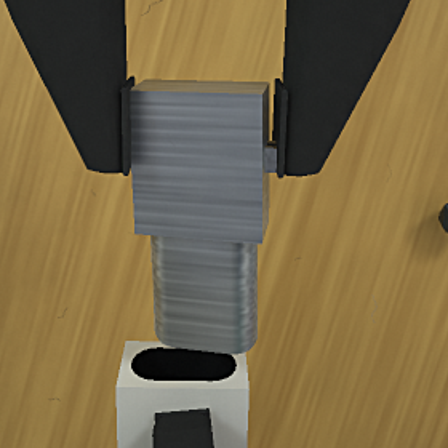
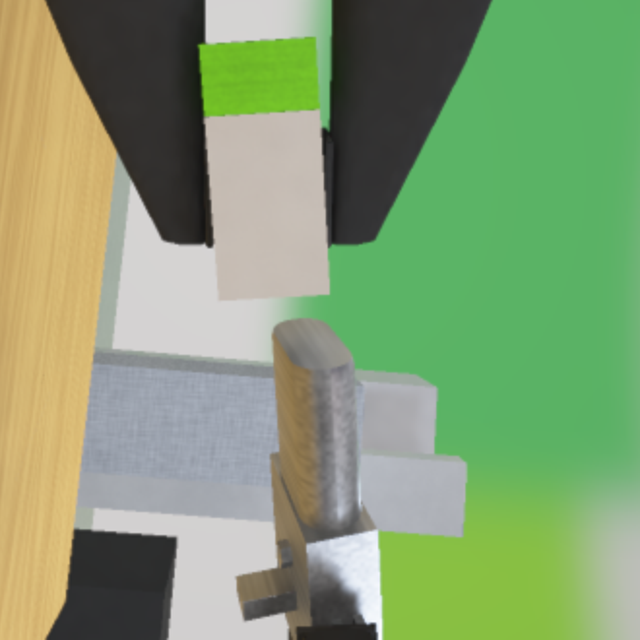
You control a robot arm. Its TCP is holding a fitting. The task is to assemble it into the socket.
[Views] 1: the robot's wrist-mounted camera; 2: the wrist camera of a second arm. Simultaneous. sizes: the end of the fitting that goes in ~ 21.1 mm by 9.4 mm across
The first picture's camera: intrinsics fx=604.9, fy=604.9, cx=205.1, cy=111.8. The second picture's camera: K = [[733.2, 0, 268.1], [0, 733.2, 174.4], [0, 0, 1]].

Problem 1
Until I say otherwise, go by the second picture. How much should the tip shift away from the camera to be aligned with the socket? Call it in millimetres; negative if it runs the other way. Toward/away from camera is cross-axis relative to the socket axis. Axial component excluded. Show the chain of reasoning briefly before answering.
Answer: The second picture: tip at [310, 341], socket at [274, 271]
The first picture: tip at [205, 337], socket at [183, 363]
Let g be the gap along the axis, d the offset away from the second picture's camera, and s the offset to the right in the second picture
s ≈ 4.9 mm
In the second picture it looks 10.8 mm out along the axis: 0.97 g - 0.26 d + 0.01 s = 10.8
In the first picture it looks 4.4 mm across the axis (right is positive): -1.0 d - 0.03 s = 4.4
Solving: g = 9.9 mm, d = -4.5 mm
Final answer: 4.5
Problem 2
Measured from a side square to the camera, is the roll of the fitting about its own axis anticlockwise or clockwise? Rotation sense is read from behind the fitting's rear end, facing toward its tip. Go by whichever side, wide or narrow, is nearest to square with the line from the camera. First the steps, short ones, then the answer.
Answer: Across its tip, its midline runs from [281, 345] to [338, 337]
Square to the camera, that would run from [280, 342] to [340, 340]
So it's rolled about 14° clockwise
Final answer: clockwise
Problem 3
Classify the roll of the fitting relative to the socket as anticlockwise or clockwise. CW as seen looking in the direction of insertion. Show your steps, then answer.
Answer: Across its tip, its midline runs from [281, 345] to [338, 337]
Matched to the socket, that would run from [280, 343] to [339, 339]
So it's rolled about 12° clockwise
Final answer: clockwise
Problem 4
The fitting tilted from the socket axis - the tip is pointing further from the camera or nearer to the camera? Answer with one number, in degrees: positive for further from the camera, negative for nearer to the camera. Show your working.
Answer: Tip at [310, 341]
30 mm back along its center line: [320, 521]
If it were straight, that would be at [321, 525]
The difference has a component of 4.2 px further from the camera
At about 3.87 px/mm, that's 4.2 / 3.87 = 1.1 mm
Its rear end leans asin(1.1 / 30) = 2° that way, so its tip points nearer to the camera
Final answer: -2
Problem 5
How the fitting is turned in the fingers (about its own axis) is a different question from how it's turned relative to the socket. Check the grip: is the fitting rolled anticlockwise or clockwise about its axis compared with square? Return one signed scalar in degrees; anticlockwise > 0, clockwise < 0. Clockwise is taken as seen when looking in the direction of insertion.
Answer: -12
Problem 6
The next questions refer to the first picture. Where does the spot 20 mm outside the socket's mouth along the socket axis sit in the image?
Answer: [184, 280]
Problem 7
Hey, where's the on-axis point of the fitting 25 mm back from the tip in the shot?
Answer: [203, 223]
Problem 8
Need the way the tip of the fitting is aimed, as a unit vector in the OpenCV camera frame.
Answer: [0.02, 0.97, 0.24]
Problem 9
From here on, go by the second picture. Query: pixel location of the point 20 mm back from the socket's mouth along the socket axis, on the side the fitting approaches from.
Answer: [282, 393]
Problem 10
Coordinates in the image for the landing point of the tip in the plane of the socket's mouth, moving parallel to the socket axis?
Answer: [306, 277]
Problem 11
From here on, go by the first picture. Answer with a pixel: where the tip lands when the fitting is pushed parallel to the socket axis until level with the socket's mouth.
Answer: [205, 379]
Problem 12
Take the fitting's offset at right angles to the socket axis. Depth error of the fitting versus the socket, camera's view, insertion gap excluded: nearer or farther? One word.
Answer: nearer
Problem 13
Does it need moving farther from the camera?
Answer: Yes.
